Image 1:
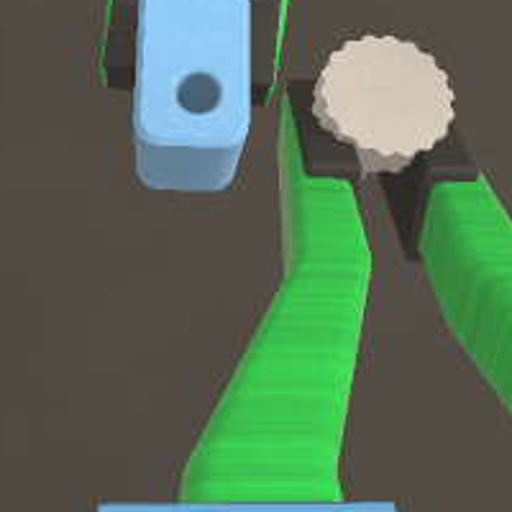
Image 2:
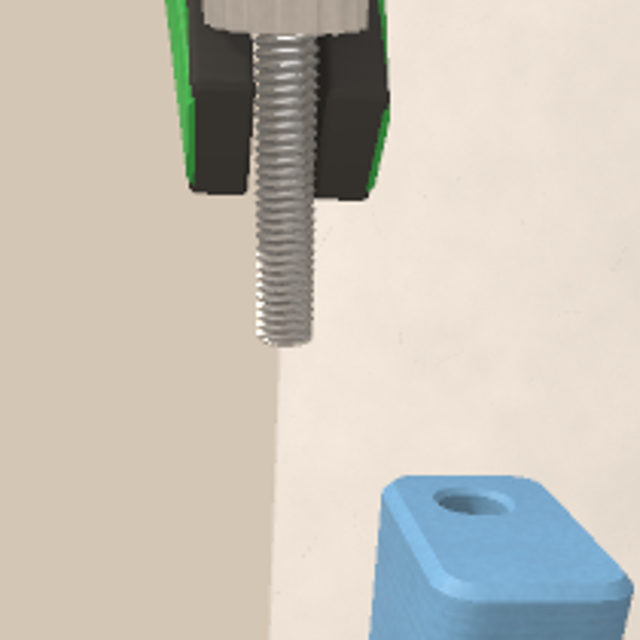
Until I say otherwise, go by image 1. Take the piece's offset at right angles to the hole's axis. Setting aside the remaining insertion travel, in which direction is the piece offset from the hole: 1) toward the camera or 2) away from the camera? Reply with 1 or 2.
1
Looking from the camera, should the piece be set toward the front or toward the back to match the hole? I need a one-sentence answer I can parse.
It should be set toward the back.
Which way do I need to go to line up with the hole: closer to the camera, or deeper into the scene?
Deeper into the scene.
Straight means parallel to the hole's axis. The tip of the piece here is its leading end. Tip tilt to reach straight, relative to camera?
8° away from the camera.
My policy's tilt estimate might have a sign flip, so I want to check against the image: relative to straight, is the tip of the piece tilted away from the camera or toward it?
The tip is tilted toward the camera.
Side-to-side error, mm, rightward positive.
22.2 mm
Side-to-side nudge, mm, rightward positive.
-22.2 mm
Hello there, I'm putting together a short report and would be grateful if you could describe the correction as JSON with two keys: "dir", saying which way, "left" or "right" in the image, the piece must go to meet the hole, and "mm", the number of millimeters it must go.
{"dir": "left", "mm": 22.2}
